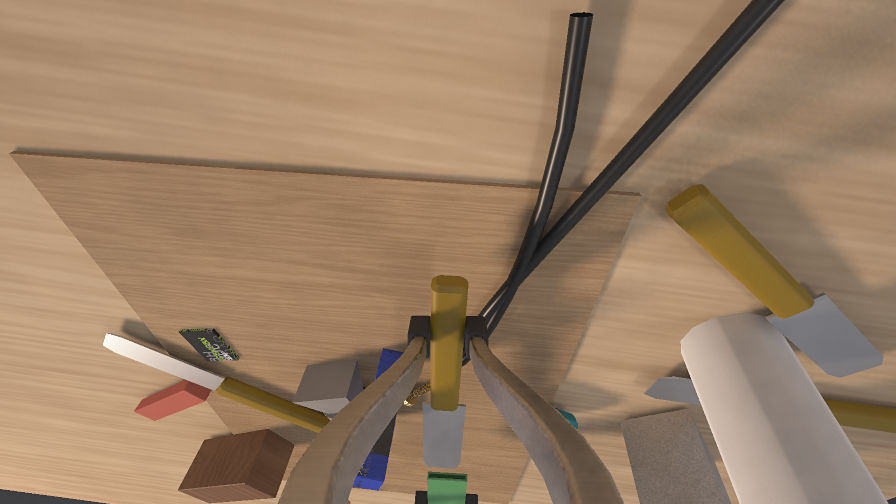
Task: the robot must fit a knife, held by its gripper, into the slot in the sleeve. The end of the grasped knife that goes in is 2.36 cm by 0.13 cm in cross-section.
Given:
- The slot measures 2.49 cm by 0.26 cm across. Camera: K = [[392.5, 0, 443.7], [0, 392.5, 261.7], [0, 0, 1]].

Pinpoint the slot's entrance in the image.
(447, 476)
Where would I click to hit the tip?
(441, 467)
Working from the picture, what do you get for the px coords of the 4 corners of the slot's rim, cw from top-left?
(429, 473), (465, 475), (465, 479), (429, 477)
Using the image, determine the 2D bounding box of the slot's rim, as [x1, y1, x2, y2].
[429, 473, 465, 479]
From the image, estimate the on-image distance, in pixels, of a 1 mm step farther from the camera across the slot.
1.5
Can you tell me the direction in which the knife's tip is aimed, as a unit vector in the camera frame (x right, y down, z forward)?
[-0.02, 0.78, 0.62]
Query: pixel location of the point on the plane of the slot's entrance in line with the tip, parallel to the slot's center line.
(441, 477)
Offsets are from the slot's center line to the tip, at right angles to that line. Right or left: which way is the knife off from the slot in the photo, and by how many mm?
Left, 4 mm
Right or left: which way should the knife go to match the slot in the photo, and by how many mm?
Right, 4 mm
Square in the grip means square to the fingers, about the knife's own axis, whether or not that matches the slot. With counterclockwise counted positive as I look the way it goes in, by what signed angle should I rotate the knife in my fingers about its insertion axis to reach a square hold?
3°
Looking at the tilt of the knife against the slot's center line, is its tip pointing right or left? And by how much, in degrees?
left, 1 deg
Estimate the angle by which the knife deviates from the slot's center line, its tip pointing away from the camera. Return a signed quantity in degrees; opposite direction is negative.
0
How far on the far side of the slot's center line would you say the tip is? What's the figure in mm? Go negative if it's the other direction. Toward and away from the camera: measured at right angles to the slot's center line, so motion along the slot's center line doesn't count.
-1
